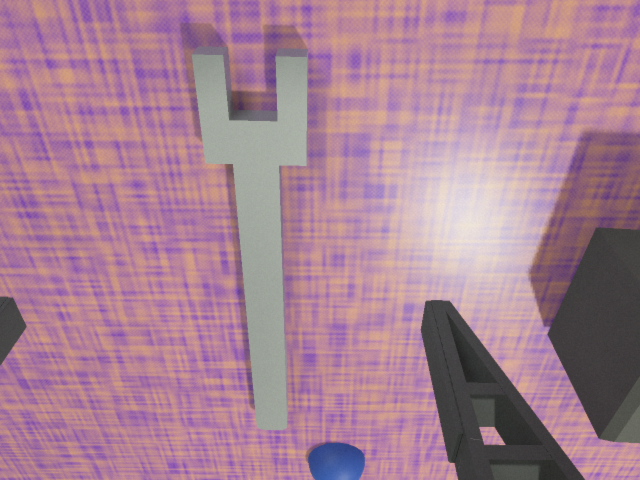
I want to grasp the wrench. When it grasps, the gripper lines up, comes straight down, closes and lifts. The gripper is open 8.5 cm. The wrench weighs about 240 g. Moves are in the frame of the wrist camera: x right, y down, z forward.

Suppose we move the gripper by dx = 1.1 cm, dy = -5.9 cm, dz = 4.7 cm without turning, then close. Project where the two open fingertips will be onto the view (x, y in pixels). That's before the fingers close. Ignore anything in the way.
[148, 98] and [426, 99]

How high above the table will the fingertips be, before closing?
1.3 cm

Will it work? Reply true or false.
false
